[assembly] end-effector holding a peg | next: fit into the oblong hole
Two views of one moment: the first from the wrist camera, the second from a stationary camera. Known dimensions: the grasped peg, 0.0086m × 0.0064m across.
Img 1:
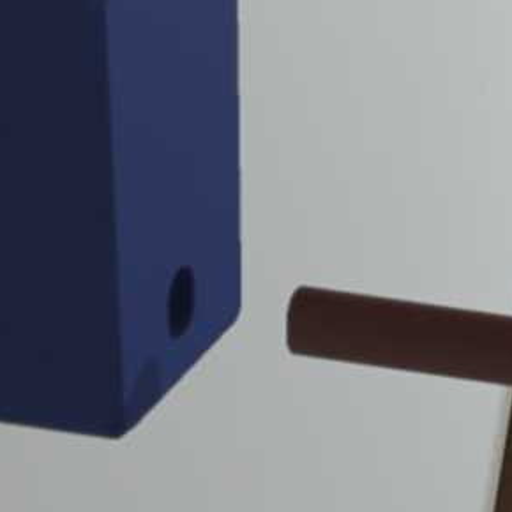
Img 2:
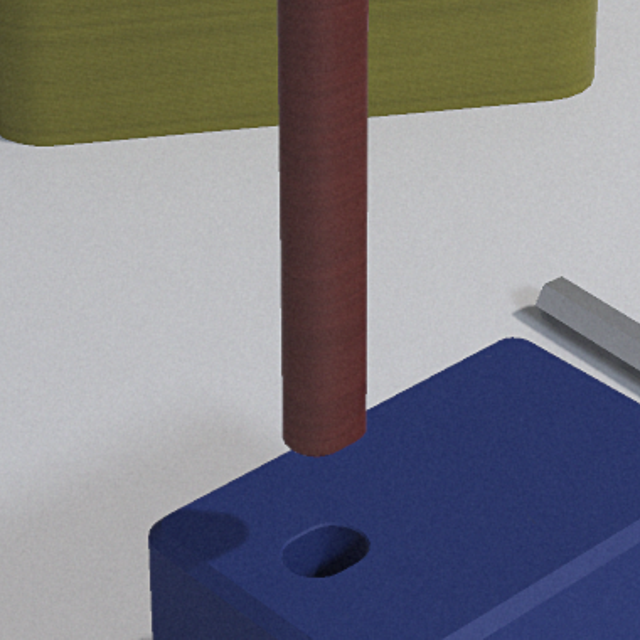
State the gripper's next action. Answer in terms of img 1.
It's lined up and straight, so push it straight in.
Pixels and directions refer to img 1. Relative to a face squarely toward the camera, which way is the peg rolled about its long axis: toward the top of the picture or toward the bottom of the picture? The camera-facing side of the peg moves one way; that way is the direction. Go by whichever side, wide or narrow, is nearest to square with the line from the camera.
Down
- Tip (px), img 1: [294, 319]
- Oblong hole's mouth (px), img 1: [181, 303]
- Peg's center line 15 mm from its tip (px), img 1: [420, 337]
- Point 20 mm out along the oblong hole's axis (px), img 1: [348, 327]
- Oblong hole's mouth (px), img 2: [324, 549]
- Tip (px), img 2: [324, 435]
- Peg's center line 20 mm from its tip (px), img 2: [324, 256]
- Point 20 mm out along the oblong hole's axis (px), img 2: [324, 379]
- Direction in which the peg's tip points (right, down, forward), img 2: [0.00, 0.90, 0.44]
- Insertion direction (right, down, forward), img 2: [0.00, 0.90, 0.44]
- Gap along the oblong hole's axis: 13.6 mm
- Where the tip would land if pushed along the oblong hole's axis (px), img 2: [325, 549]
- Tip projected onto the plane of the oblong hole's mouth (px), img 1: [181, 302]
